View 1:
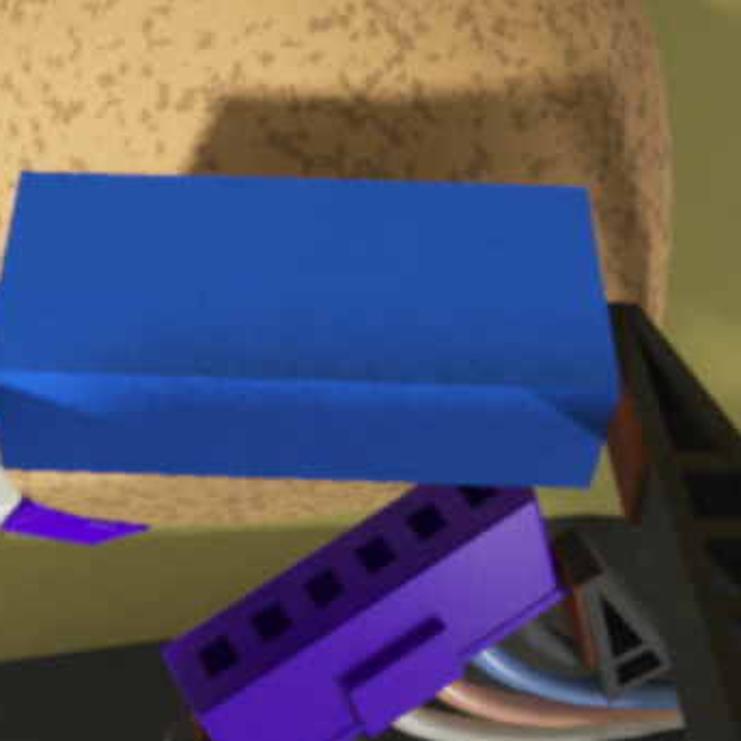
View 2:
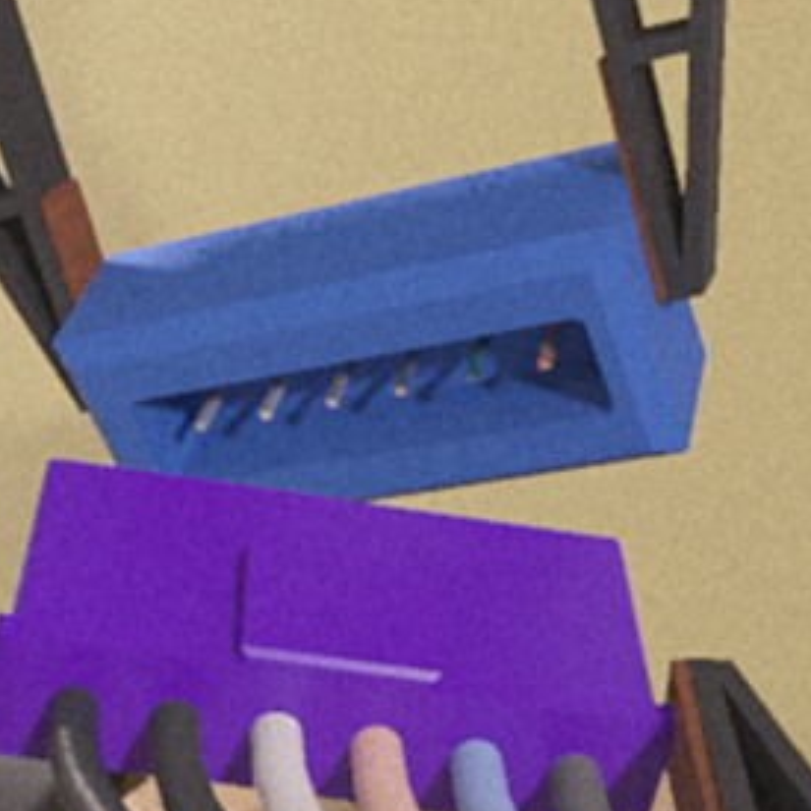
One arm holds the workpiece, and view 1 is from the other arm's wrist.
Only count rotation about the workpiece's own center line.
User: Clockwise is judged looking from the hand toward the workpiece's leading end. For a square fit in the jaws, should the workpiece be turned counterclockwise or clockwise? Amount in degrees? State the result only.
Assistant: counterclockwise, 7.8 deg

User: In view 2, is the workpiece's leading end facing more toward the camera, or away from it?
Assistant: away

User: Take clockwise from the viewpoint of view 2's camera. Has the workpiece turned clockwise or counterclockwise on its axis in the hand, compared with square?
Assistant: clockwise

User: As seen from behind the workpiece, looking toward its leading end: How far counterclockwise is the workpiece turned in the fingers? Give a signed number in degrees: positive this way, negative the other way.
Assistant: -7.8

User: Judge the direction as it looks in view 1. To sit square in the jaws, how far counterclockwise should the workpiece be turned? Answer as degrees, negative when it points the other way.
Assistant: -7.8
